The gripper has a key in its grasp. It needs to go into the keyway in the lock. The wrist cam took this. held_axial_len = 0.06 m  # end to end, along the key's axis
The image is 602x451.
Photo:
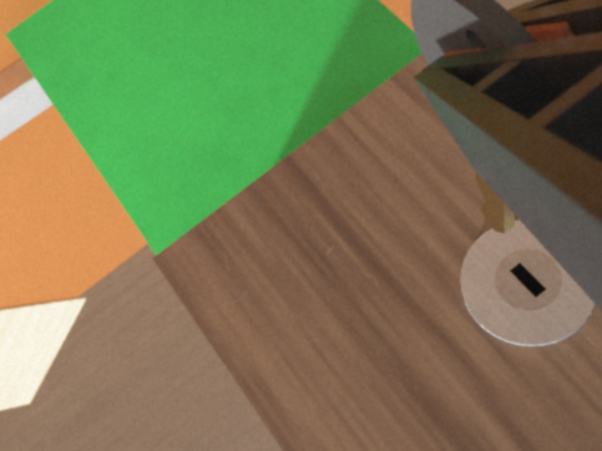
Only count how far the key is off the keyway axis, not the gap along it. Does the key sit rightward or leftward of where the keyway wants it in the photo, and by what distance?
Leftward, 4.8 mm
